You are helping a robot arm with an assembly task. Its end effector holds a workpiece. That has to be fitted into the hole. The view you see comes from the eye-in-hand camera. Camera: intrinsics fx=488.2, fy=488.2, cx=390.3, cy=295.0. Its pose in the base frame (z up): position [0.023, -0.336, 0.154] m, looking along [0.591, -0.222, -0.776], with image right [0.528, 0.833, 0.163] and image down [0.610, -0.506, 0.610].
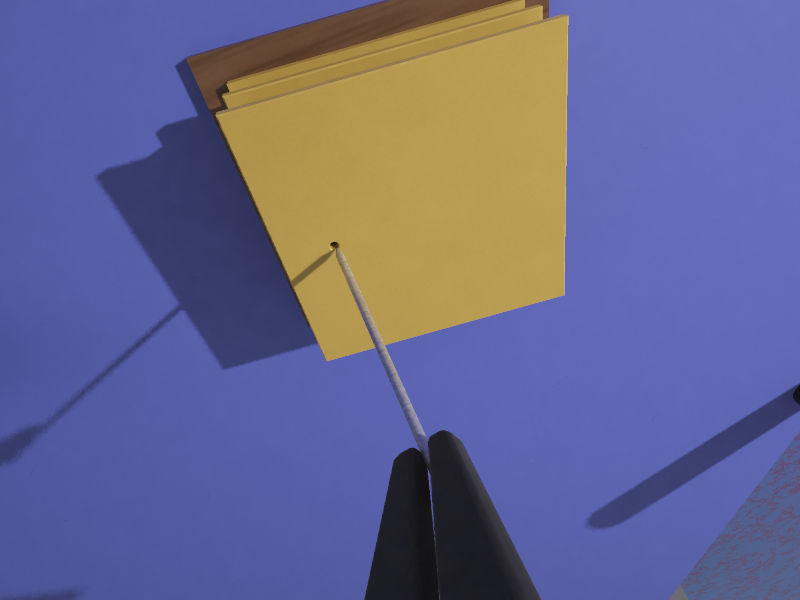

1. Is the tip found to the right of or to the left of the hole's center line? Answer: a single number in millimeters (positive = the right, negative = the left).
1
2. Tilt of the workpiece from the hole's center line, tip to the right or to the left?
left
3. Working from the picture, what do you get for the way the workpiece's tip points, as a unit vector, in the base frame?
[-0.14, -0.11, -0.98]
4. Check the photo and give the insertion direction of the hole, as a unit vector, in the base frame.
[0.00, 0.00, -1.00]
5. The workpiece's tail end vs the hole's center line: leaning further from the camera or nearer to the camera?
further
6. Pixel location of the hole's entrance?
(334, 246)
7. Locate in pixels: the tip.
(336, 248)
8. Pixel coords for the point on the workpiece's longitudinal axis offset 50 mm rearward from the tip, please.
(393, 377)
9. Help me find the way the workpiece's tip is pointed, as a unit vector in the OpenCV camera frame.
[-0.33, -0.63, 0.70]
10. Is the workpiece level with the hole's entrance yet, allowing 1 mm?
yes
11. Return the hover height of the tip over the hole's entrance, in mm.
0 mm
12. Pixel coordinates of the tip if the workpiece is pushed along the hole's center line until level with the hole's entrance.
(336, 248)
